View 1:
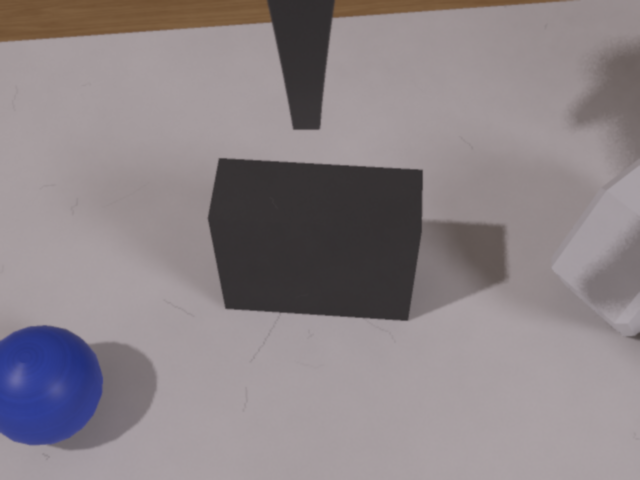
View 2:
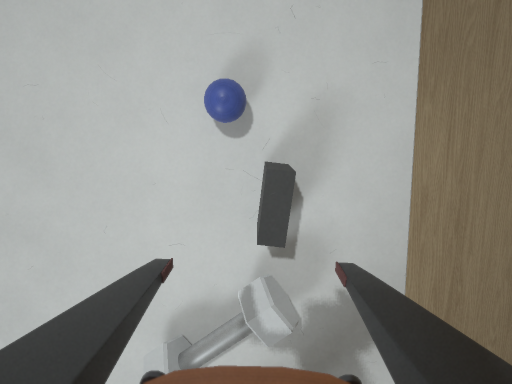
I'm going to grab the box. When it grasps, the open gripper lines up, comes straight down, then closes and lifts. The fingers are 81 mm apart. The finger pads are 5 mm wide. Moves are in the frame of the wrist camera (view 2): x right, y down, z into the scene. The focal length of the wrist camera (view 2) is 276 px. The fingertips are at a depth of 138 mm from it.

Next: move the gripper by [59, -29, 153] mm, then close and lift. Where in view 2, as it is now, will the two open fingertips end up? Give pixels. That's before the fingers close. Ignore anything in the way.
[272, 197] and [349, 199]

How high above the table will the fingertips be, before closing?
11 mm

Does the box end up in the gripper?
No

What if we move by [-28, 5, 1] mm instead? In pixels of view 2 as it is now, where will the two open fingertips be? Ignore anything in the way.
[117, 271] and [278, 274]

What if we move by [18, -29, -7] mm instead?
[207, 205] and [378, 209]

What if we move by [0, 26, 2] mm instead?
[174, 313] and [334, 317]

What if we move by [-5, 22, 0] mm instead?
[163, 307] and [325, 311]
